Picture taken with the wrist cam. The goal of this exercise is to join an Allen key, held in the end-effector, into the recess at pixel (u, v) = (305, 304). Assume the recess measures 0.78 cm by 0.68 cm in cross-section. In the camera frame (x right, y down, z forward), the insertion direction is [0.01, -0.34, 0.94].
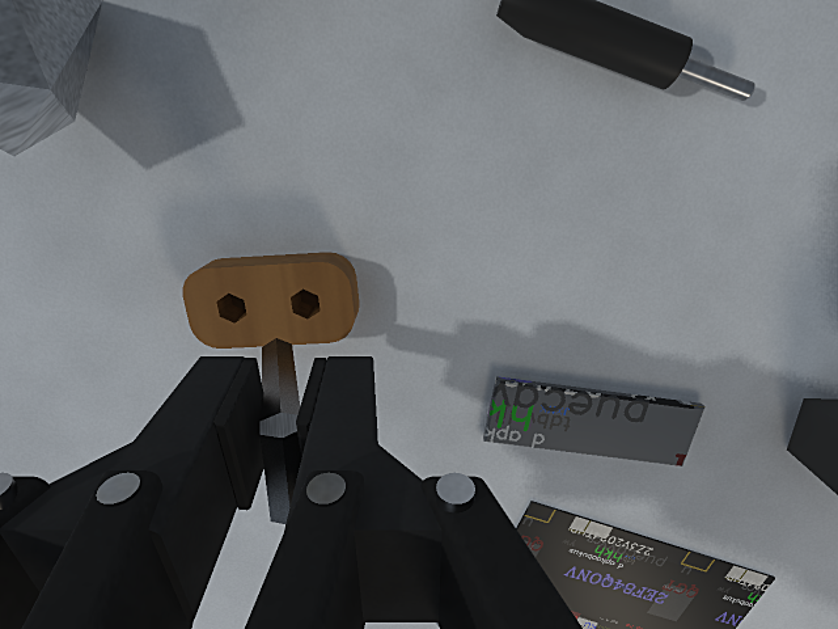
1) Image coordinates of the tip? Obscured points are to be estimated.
(277, 352)

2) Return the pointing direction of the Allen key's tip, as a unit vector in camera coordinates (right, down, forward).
[-0.28, -0.33, 0.90]

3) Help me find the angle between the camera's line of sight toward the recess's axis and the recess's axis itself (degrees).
23

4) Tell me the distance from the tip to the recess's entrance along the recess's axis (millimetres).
14.2

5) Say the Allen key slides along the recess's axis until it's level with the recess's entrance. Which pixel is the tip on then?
(293, 328)

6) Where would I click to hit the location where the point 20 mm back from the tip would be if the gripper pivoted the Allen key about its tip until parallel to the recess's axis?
(248, 397)

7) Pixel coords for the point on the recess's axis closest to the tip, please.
(290, 325)

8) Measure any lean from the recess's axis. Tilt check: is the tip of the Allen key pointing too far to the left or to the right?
left

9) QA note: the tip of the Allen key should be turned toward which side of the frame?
Right

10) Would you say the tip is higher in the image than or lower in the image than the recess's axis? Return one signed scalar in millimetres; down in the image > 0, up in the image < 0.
6.4

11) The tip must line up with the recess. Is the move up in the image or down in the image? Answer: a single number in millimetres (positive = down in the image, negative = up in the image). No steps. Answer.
-6.4

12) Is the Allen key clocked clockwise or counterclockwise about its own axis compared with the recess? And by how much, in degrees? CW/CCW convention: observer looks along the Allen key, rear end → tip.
4° clockwise
